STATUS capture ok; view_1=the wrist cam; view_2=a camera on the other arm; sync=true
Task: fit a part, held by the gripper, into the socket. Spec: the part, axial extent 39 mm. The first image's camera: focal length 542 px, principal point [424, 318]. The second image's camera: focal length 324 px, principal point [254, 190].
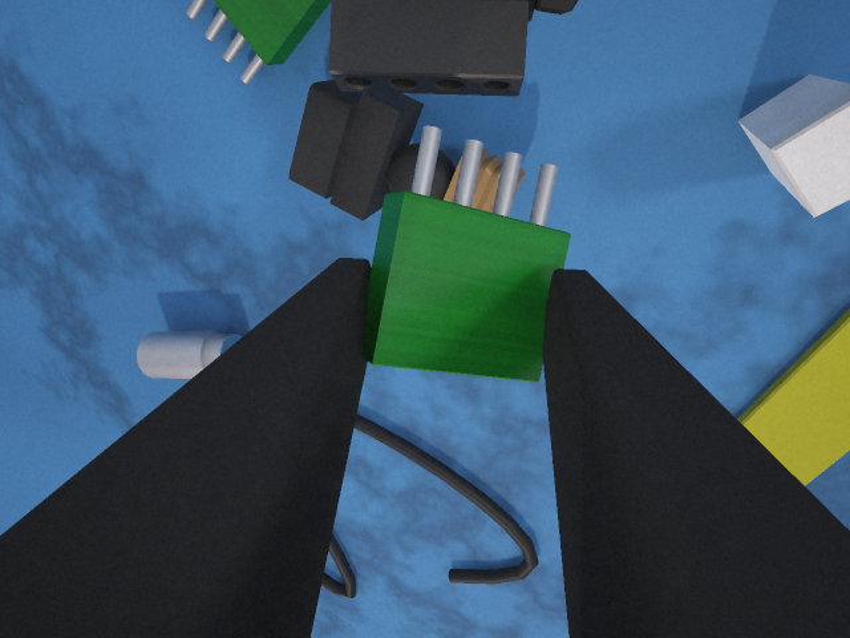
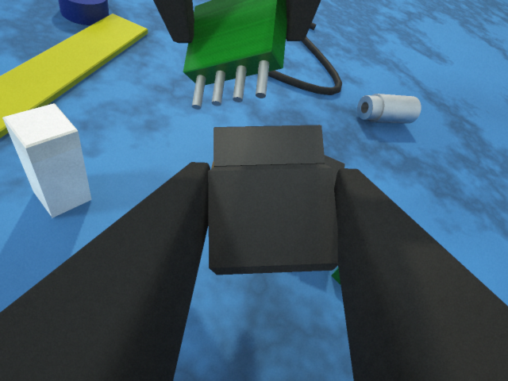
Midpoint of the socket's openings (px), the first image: [426, 85]
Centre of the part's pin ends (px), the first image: [494, 148]
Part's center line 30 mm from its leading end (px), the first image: [460, 318]
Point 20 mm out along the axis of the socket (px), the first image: [420, 201]
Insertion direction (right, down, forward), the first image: [0.05, -1.00, -0.05]
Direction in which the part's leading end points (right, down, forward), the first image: [0.19, -0.98, -0.09]
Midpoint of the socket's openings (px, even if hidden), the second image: [266, 131]
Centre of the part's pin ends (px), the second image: [226, 101]
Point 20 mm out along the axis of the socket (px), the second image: [263, 73]
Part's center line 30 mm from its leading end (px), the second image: [237, 23]
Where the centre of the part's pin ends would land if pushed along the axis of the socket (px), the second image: [227, 132]
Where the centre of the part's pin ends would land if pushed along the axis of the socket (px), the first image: [497, 87]
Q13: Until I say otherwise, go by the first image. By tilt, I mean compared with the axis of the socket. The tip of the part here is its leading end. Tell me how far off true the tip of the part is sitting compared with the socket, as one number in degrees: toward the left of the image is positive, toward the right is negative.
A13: -8°
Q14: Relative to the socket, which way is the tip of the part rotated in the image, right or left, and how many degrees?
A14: Right, 8 degrees
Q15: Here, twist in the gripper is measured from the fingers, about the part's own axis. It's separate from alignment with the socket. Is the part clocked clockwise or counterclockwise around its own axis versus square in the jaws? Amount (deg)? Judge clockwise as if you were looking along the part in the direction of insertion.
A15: Clockwise, 28°
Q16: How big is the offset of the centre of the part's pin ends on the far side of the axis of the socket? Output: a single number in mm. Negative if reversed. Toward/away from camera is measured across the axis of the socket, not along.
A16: -0.2
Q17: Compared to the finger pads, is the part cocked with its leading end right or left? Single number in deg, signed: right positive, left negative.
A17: +8
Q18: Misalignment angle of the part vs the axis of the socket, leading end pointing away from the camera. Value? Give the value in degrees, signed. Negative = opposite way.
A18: -2
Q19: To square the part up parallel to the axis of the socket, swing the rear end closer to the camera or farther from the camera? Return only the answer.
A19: Closer
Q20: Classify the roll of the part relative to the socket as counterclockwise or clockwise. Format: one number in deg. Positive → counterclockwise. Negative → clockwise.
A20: -29
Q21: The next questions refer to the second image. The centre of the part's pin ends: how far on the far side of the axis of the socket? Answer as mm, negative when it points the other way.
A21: -0.2
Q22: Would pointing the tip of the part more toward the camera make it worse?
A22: Yes
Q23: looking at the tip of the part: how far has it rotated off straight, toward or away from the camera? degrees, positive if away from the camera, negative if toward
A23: -2°
